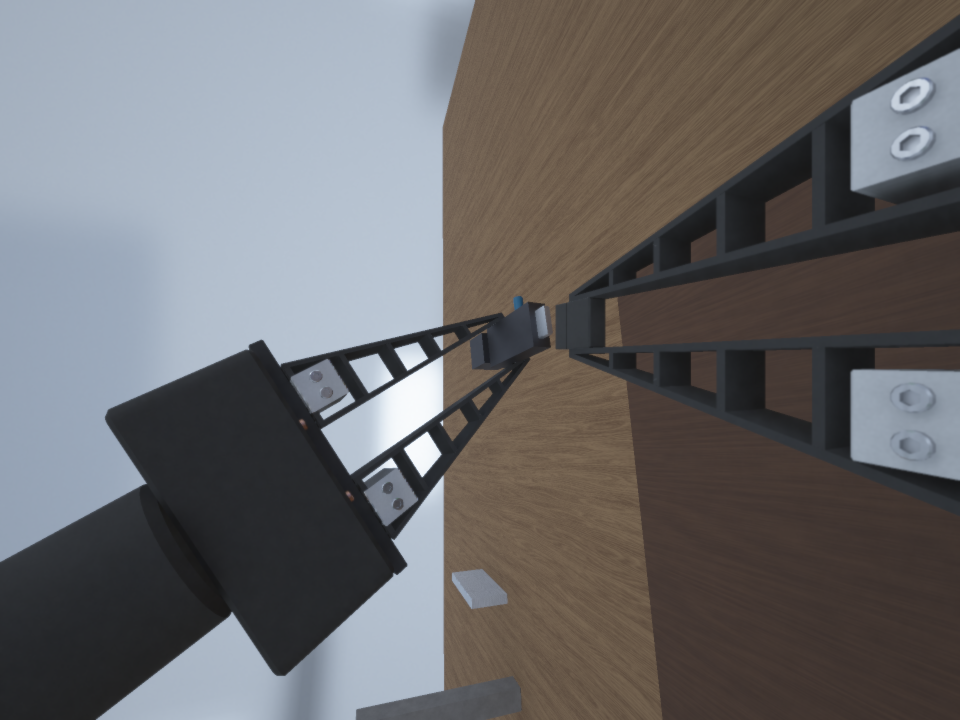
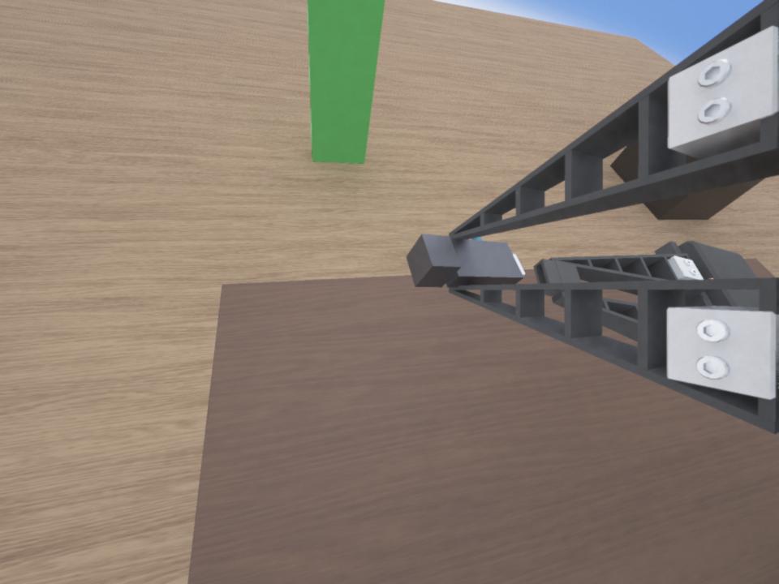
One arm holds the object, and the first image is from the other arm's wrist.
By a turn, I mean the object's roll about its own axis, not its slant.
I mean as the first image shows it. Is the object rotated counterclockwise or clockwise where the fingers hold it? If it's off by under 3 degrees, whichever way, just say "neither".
clockwise

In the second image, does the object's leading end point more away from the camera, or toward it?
away

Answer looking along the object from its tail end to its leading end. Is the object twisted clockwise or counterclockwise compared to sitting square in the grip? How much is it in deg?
31 degrees counterclockwise

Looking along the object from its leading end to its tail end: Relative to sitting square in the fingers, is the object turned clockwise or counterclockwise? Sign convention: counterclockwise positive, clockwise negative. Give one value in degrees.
-31

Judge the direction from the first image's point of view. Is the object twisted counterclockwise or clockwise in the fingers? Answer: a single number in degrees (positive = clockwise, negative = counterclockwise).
31
